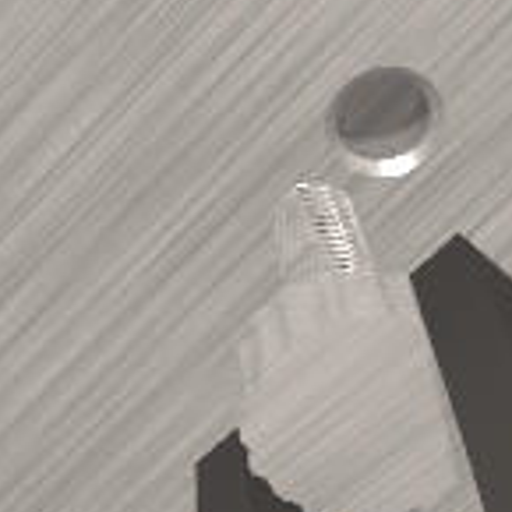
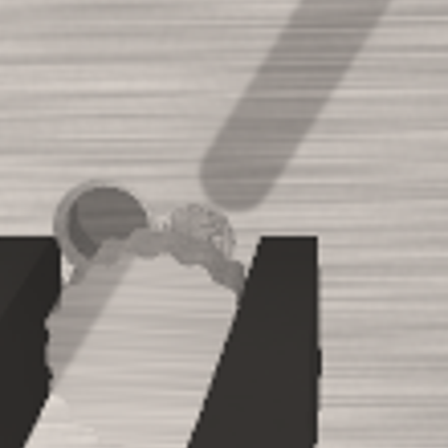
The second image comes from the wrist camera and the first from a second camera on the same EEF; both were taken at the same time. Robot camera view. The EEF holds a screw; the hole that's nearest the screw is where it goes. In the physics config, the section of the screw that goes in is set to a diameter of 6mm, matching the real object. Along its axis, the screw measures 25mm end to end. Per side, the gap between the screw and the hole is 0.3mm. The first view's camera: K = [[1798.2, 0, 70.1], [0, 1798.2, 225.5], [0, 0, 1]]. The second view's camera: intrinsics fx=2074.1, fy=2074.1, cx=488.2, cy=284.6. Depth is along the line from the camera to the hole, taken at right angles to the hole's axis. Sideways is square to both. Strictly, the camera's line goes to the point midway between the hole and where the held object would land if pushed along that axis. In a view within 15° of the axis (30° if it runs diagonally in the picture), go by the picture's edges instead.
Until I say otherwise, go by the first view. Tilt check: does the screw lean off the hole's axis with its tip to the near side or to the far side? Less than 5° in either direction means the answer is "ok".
ok
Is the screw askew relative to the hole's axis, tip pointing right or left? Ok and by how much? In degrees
Right, 1°
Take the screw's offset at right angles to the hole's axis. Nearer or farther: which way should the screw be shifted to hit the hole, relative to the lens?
Nearer
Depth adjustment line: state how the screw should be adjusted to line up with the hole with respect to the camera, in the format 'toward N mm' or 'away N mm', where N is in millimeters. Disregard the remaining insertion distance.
toward 3.5 mm
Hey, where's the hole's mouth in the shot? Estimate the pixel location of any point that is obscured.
[385, 122]
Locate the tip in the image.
[312, 217]
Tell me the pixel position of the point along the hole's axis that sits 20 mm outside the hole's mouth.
[443, 255]
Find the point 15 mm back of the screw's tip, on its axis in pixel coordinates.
[341, 329]
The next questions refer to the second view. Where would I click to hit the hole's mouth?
[105, 229]
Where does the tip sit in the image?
[198, 239]
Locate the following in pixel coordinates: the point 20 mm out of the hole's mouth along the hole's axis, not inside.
[51, 315]
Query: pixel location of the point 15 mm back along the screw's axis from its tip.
[172, 304]
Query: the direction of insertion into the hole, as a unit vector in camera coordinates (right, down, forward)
[0.02, -0.33, 0.95]
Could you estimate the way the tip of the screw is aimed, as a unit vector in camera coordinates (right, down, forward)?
[-0.01, -0.33, 0.95]
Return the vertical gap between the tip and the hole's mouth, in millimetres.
2.9 mm
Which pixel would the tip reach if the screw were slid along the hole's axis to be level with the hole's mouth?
[203, 228]
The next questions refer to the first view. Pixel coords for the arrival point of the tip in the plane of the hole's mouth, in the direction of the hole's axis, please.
[307, 199]
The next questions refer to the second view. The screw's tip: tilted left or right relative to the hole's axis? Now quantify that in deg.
Left, 1°
